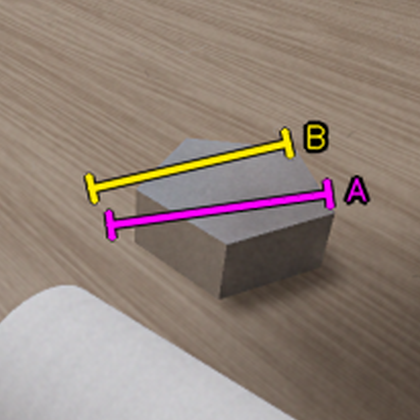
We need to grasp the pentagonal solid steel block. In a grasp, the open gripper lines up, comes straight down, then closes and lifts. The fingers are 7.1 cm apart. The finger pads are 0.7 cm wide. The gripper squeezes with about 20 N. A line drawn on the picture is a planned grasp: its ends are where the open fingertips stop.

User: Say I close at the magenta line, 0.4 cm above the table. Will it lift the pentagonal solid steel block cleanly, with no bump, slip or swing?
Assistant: Yes.
